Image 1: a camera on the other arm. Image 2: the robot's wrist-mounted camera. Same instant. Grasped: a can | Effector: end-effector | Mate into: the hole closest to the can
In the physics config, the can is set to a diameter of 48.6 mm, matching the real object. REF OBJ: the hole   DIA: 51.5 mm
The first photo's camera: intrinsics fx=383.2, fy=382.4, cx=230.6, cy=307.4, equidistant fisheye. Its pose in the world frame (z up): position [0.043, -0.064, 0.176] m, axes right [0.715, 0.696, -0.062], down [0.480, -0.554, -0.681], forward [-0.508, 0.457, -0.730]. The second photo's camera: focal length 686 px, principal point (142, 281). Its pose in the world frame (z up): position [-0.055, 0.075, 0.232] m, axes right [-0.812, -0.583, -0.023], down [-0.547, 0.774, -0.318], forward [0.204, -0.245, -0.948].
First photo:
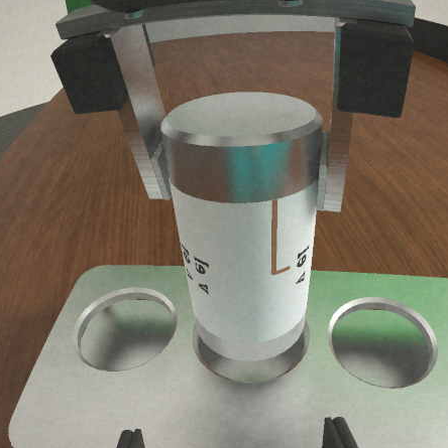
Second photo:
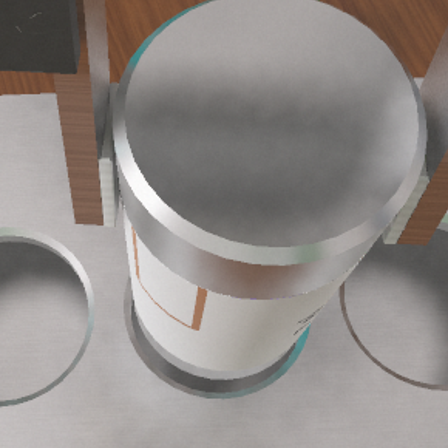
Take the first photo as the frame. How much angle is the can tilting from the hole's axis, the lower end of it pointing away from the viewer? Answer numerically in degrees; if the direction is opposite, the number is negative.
0
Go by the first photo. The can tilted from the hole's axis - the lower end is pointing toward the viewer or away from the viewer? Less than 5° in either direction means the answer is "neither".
neither
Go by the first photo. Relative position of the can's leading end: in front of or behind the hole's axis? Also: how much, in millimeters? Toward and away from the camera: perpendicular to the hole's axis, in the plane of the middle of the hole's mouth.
0.0 mm
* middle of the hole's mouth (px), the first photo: (250, 332)
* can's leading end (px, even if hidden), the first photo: (250, 319)
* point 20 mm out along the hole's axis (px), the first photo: (249, 303)
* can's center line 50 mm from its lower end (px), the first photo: (246, 228)
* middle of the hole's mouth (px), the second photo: (217, 305)
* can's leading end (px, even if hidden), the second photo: (219, 295)
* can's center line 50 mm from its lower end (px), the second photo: (238, 225)
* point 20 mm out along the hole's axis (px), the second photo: (222, 283)
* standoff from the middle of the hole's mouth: 9.5 mm
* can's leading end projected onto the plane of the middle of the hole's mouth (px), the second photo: (217, 305)
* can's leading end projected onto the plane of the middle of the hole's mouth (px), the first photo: (250, 332)
